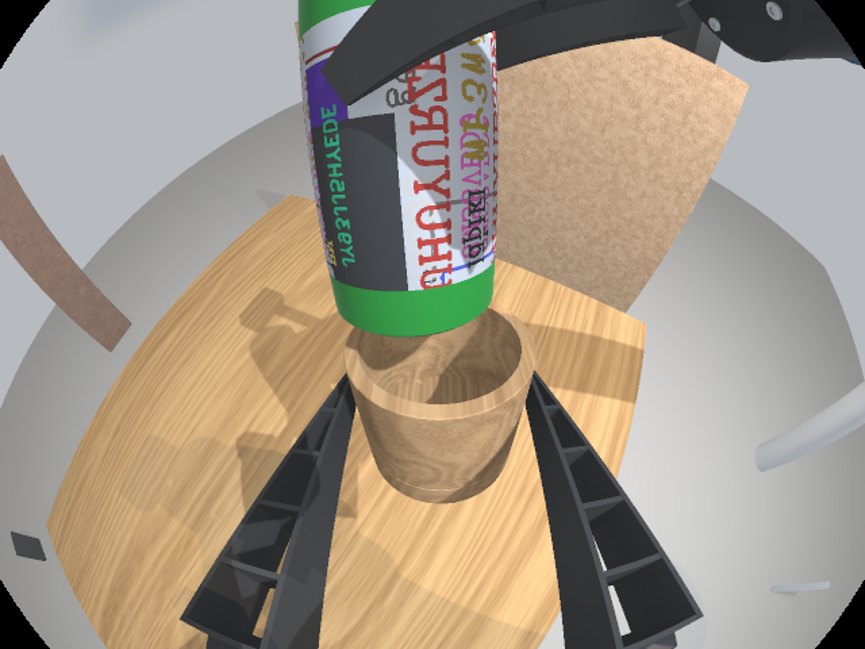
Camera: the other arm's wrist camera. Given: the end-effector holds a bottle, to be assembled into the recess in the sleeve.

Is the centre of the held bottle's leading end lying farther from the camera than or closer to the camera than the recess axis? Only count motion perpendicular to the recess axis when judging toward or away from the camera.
Farther
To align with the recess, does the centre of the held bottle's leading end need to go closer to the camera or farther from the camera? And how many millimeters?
Closer, 12.4 mm
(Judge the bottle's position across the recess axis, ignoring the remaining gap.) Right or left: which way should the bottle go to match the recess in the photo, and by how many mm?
Right, 8.3 mm
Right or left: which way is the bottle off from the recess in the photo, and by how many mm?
Left, 8.3 mm
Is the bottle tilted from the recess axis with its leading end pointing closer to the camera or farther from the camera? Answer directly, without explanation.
Closer
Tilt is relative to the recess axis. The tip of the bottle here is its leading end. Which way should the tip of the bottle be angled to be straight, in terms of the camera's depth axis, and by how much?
Away from the camera, 2°
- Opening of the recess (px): (439, 340)
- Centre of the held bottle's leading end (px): (414, 294)
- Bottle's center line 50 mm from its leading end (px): (403, 150)
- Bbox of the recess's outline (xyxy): [358, 298, 521, 403]
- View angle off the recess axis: 51°
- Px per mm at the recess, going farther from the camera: 1.8
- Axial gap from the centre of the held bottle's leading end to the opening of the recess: 11.6 mm
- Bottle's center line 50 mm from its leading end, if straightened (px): (406, 150)
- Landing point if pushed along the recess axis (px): (416, 320)
